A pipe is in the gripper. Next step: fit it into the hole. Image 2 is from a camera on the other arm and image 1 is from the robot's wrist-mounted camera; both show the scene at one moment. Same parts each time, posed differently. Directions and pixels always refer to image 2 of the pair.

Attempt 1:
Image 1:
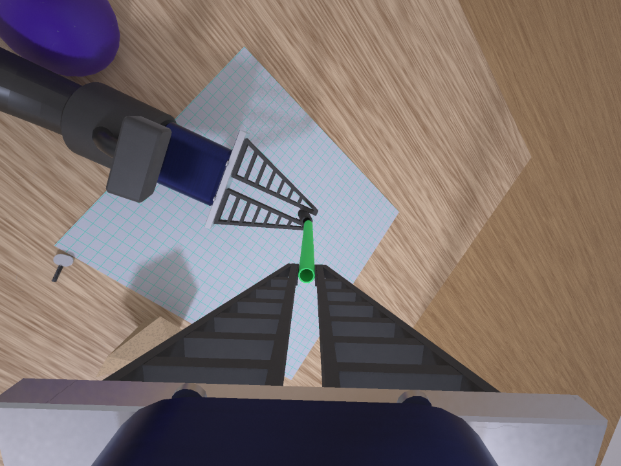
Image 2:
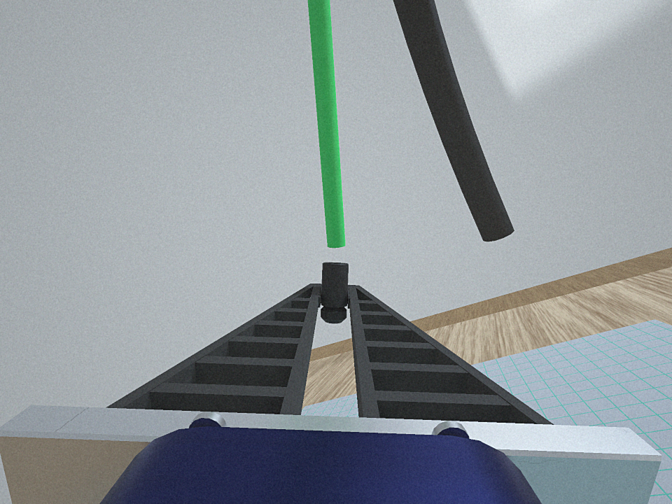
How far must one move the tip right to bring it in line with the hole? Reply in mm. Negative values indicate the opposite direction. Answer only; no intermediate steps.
-0.1
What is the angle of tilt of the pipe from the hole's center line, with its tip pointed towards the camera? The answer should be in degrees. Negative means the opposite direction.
-14
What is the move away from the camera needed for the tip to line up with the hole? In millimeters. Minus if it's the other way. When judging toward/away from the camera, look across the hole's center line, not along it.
-0.1
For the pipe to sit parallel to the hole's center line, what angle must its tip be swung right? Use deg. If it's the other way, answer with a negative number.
-6
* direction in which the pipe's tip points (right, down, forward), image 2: [0.07, 0.96, 0.26]

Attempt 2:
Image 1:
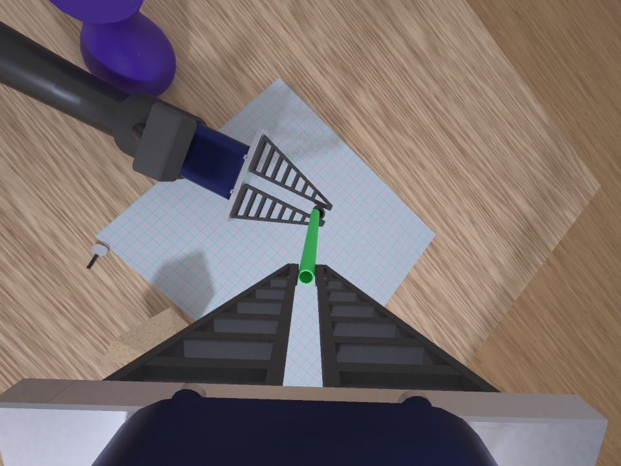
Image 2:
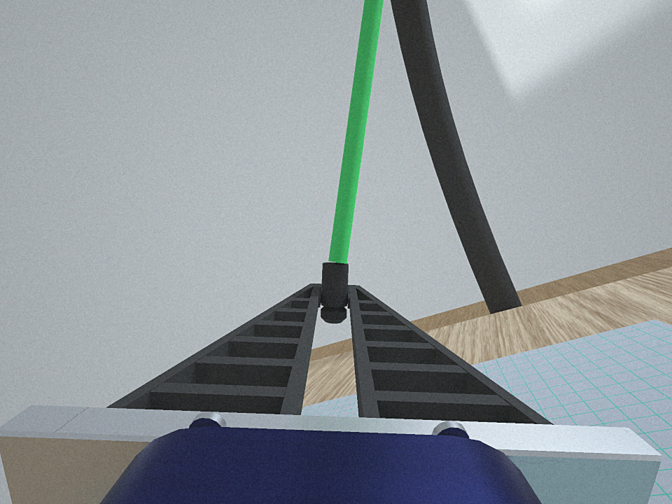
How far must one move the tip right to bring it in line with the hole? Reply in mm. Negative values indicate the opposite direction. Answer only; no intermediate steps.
-0.8
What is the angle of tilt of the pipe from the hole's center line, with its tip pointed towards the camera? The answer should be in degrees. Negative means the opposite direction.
-1
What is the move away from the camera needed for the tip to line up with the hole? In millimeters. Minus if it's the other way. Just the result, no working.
3.2
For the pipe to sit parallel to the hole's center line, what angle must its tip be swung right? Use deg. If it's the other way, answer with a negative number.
6
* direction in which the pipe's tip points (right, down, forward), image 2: [-0.14, 0.99, 0.02]

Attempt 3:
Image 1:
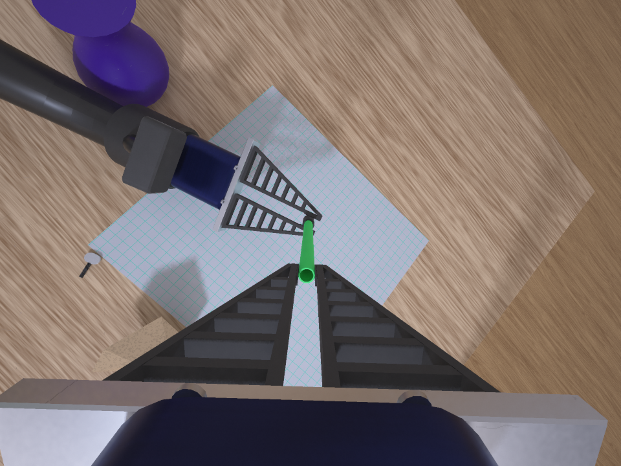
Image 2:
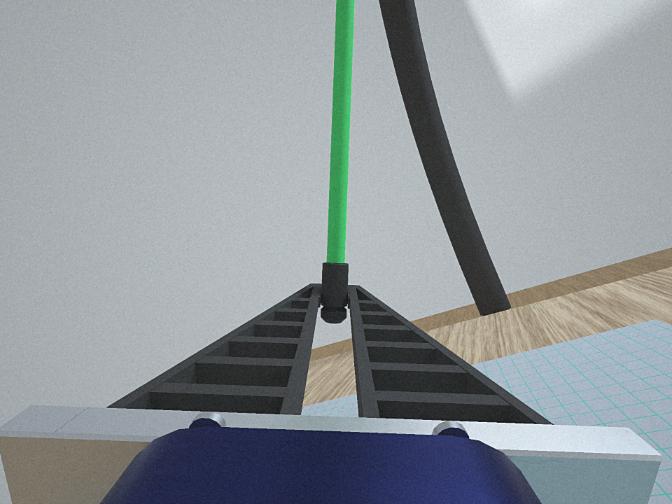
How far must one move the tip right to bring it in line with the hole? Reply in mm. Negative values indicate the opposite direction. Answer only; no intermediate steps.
0.0
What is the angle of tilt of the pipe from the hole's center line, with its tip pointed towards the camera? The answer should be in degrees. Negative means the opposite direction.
0
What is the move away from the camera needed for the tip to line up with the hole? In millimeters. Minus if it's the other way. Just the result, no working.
0.0
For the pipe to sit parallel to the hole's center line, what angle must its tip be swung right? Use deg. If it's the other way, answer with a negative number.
0
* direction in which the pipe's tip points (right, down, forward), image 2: [-0.04, 1.00, 0.01]

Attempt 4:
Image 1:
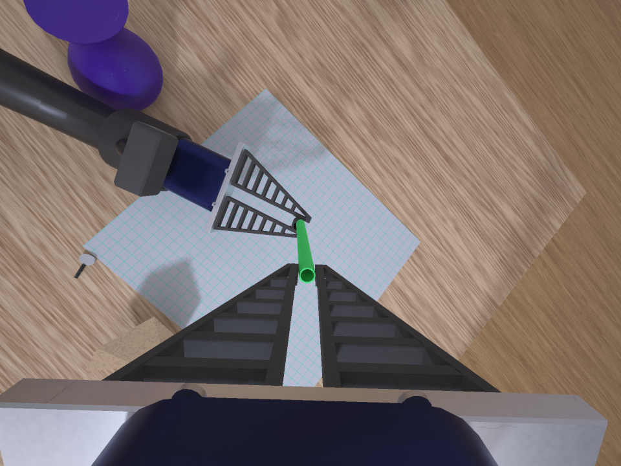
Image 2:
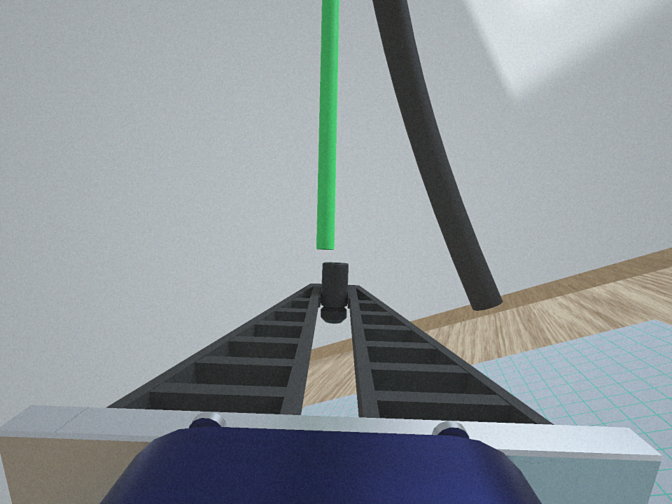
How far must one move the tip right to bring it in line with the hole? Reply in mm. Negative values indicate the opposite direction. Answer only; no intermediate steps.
4.4
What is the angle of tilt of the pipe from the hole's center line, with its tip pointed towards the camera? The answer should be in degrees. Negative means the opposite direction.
3
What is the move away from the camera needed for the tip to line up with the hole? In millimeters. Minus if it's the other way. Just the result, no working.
-1.5
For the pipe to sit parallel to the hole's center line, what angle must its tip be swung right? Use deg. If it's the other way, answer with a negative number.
-1
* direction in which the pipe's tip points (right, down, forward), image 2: [-0.02, 1.00, -0.04]

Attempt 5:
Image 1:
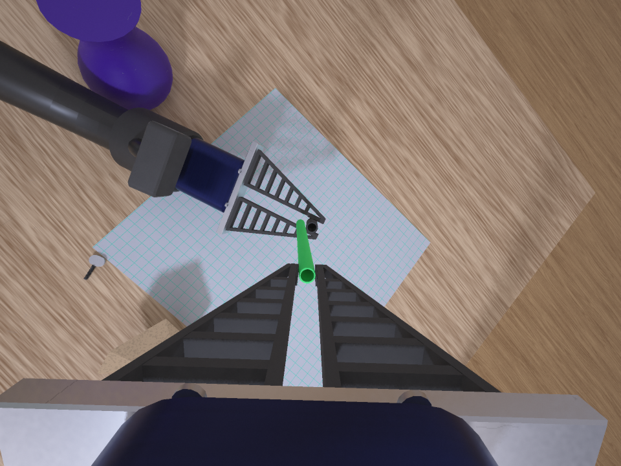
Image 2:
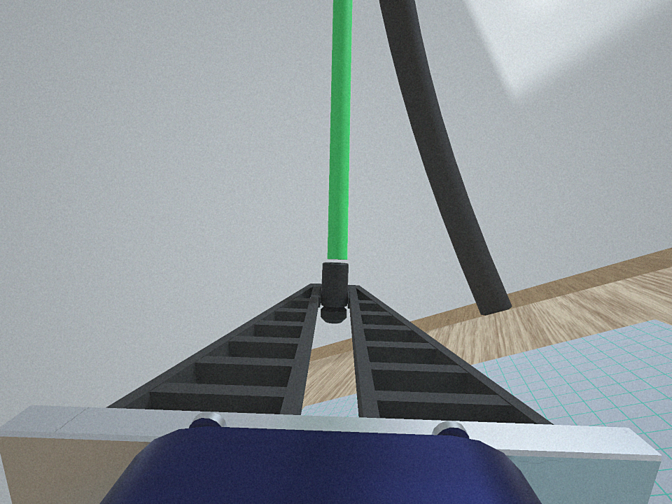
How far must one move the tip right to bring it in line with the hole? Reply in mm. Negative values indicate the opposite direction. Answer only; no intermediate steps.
-0.6
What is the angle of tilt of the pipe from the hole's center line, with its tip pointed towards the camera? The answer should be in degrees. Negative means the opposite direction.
3
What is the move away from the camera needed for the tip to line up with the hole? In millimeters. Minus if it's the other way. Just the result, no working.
11.0
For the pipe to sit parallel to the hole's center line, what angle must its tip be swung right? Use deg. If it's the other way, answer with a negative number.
-1
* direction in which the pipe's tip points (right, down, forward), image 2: [-0.02, 1.00, -0.05]
